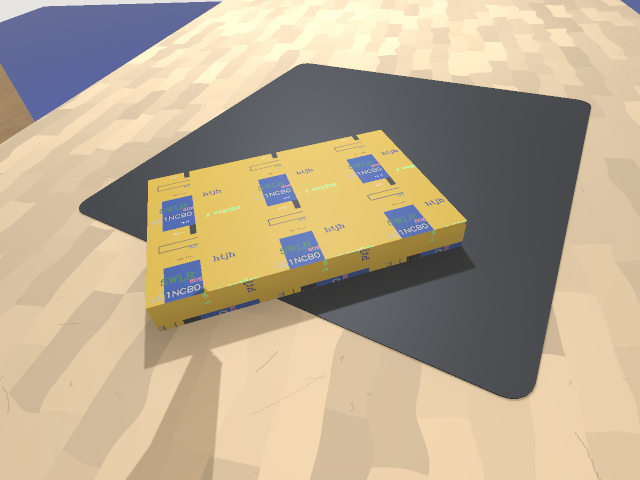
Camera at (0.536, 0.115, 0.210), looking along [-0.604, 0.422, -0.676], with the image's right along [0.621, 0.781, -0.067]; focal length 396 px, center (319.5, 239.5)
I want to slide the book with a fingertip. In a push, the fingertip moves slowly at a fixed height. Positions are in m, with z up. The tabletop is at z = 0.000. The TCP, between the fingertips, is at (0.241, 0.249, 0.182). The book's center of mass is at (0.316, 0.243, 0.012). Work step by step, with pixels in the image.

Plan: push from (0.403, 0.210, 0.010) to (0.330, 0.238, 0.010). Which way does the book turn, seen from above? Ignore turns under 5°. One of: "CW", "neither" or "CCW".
Center of mass: (292, 210)
Path: (328, 296) to (297, 223)
The line of the push goes through the center of mass.
That leaves almost no lever to turn it.
Answer: neither
